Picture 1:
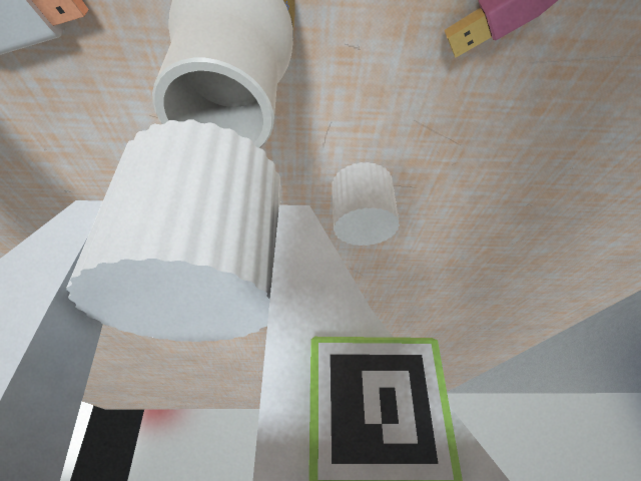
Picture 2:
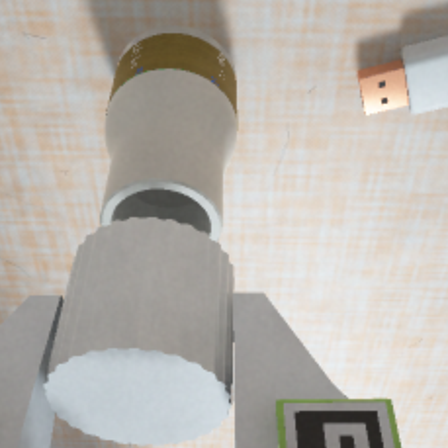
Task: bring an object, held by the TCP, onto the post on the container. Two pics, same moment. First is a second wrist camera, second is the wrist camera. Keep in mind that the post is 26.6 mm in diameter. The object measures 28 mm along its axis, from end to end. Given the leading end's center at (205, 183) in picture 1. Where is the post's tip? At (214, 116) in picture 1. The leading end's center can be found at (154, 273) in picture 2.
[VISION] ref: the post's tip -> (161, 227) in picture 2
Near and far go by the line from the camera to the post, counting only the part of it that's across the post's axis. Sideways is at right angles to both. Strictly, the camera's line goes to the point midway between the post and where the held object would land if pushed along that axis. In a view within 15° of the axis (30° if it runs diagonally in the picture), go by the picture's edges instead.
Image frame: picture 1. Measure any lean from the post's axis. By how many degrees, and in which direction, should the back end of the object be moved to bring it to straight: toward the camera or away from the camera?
2°, away from the camera
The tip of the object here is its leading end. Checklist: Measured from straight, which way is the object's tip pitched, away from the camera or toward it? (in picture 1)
The tip is pitched 2° away from the camera.
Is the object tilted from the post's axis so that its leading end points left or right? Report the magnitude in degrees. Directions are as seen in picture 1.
0°
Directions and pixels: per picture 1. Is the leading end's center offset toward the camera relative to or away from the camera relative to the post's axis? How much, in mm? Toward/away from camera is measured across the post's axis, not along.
Away, 3.5 mm
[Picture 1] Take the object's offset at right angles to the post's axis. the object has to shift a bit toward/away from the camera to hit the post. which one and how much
toward, 3.5 mm
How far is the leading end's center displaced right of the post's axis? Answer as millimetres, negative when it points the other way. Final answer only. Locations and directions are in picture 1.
1.2
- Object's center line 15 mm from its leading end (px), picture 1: (193, 242)
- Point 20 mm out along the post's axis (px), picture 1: (199, 182)
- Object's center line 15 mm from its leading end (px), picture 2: (146, 336)
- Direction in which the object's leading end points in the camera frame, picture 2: [0.03, -0.73, 0.68]
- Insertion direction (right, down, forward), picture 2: [0.02, -0.71, 0.70]
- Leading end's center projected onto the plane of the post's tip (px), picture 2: (160, 214)
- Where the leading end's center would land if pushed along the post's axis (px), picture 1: (217, 129)
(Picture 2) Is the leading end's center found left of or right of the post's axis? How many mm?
Left, 0.4 mm
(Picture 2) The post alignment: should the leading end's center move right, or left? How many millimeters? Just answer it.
Right, 0.4 mm
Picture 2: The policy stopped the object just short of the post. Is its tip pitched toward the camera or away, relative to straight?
Its tip is pitched toward the camera.
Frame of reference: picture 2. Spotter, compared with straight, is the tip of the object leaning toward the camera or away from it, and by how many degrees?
Toward the camera, 2°
